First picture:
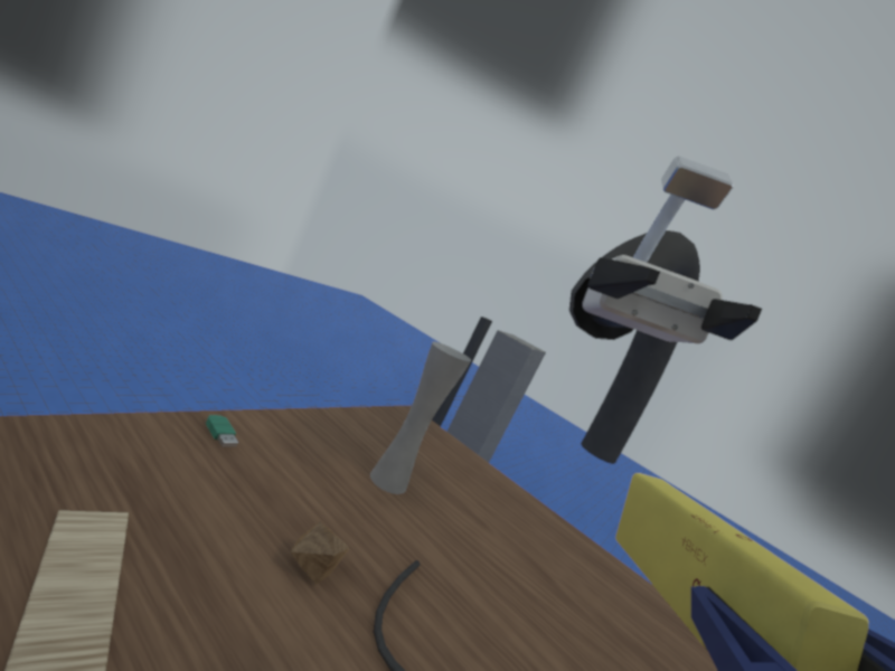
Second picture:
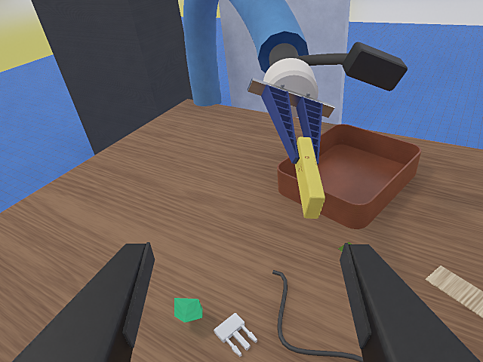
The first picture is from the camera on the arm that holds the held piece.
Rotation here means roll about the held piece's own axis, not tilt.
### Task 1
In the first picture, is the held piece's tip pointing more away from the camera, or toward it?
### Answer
Away

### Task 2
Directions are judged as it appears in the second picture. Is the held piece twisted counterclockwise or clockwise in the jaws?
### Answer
Counterclockwise

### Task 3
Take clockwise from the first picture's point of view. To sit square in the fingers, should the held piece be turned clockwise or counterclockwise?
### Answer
Counterclockwise
